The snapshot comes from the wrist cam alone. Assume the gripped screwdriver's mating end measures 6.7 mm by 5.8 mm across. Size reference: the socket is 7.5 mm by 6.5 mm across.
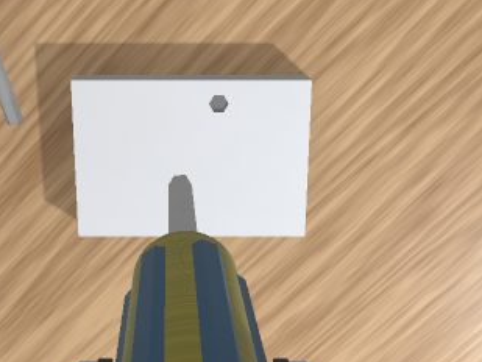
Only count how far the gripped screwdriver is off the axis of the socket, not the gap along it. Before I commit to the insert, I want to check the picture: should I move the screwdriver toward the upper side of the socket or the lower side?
Move it toward the upper side in the picture.
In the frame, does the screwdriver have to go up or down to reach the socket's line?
It has to go up in the frame.
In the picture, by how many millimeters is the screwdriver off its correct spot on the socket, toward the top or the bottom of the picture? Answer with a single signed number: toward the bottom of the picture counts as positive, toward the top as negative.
+10 mm
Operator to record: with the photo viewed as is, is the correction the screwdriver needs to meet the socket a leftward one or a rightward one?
Rightward
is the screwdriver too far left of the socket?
yes
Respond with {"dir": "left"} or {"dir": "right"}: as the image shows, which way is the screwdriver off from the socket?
{"dir": "left"}
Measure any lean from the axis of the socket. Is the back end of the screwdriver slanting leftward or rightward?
It slants rightward.
